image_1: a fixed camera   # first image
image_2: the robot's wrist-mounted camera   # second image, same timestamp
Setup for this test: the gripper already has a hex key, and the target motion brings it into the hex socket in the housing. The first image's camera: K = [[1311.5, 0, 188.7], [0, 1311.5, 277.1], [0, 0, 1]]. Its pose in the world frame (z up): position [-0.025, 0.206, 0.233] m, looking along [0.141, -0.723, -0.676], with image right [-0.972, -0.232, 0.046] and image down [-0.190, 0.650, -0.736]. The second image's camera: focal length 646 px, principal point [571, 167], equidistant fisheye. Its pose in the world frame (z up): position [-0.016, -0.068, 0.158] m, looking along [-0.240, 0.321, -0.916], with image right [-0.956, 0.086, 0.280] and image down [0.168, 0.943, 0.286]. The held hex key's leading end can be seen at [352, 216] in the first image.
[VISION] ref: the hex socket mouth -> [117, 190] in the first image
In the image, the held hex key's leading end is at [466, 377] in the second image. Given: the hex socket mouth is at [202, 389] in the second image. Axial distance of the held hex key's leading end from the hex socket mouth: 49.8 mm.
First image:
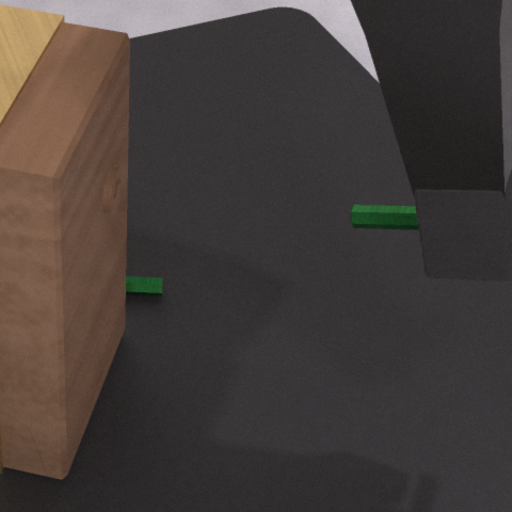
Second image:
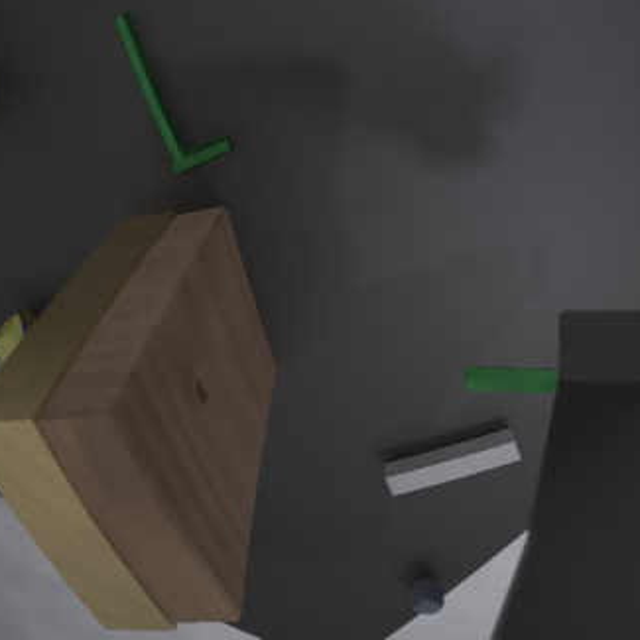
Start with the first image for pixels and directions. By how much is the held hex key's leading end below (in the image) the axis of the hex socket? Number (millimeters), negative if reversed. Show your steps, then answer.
Tip at [352, 216], hex socket at [117, 190]
Gap along the axis ≈ 49.8 mm
Pushed straight in, it lands at [114, 172]
Its miss has a component of 17.4 px toward the top of the picture
Scale that way ≈ 4.8 px/mm
Offset = 17.4 / 4.8 = 3.6 mm
=> -3.6

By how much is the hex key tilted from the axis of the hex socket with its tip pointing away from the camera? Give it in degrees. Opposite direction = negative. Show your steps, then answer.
If it were straight, the hex key would be seen about 88° from end-on
It's seen about 74° from end-on
Its rear end leans 88 - 74 = 14° nearer to the camera, so its tip points further from the camera
=> +14

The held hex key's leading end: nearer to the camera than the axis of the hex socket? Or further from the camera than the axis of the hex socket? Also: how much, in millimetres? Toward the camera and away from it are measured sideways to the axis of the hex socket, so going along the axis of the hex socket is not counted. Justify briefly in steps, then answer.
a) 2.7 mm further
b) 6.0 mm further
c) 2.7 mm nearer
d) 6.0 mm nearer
The first image: tip at [352, 216], hex socket at [117, 190]
The second image: tip at [466, 377], hex socket at [202, 389]
Let g be the gap along the axis, d the offset away from the first image's camera, and s the offset downward in the first image
s ≈ -3.6 mm
In the first image it looks 47.5 mm out along the axis: 0.98 g + 0.21 d = 47.5
In the second image it looks 5.5 mm across the axis (down is positive): -0.99 d + 0.11 s = 5.5
Solving: g = 49.7 mm, d = -6.0 mm
=> d
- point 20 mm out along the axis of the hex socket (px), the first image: [209, 207]
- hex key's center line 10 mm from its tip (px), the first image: [401, 217]
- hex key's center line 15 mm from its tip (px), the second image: [552, 380]
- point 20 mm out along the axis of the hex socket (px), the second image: [301, 375]
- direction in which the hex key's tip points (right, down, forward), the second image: [-1.00, -0.02, -0.01]
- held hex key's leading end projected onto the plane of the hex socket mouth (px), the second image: [200, 421]

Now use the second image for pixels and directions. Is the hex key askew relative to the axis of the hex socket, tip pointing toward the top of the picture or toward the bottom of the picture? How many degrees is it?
up, 14°

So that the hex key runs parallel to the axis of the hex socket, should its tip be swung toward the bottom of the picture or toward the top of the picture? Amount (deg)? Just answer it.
down, 14°

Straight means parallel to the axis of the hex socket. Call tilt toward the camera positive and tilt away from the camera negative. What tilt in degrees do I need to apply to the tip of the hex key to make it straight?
+10°

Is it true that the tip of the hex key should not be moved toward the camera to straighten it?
No
